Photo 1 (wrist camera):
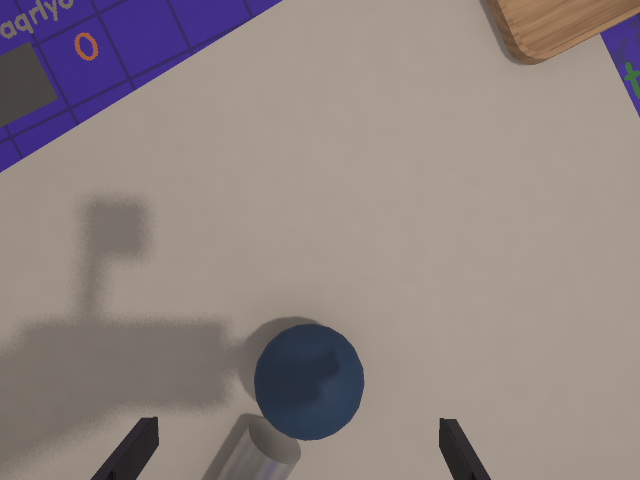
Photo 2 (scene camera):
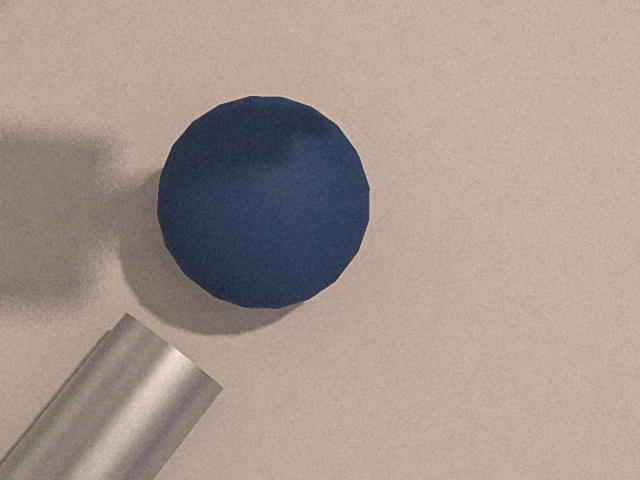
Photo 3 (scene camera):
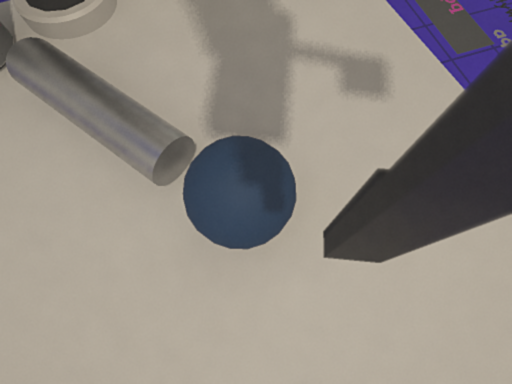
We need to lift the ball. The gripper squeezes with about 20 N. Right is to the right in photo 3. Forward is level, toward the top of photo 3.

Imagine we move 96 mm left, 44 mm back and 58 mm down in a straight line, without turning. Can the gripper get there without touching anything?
Yes.
